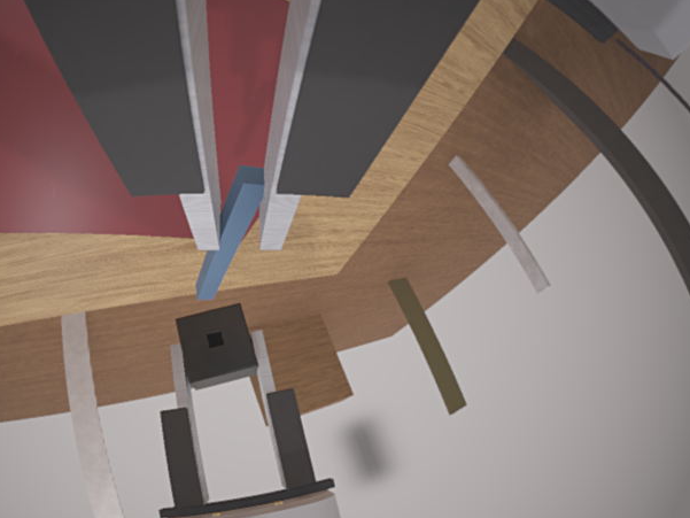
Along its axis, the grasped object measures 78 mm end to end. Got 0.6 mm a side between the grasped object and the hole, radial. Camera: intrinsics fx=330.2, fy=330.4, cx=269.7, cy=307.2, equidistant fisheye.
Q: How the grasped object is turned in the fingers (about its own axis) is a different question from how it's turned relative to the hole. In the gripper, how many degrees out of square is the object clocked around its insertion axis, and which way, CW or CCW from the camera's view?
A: 10° CCW
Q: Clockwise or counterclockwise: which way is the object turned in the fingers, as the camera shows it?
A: counterclockwise
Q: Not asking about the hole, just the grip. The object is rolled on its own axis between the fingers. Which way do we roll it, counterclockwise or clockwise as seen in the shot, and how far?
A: Clockwise, 10°
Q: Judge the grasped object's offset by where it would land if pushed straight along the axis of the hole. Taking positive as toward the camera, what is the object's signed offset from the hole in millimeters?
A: -10 mm
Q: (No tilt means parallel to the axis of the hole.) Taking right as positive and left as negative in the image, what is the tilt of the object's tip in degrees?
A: -16°
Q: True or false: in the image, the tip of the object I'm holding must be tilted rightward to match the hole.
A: True
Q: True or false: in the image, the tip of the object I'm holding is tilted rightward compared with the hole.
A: False
